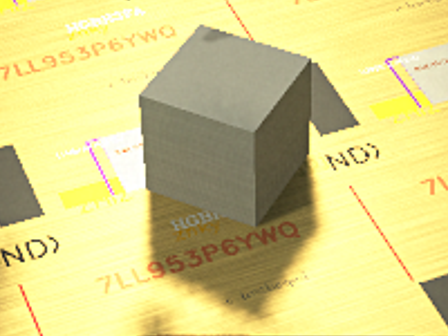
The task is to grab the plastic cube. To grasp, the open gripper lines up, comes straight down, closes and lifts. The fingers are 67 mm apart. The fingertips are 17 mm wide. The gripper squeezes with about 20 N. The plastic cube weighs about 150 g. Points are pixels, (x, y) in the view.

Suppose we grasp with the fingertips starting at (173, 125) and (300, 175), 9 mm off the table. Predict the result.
It's held firmly, and lifts cleanly.
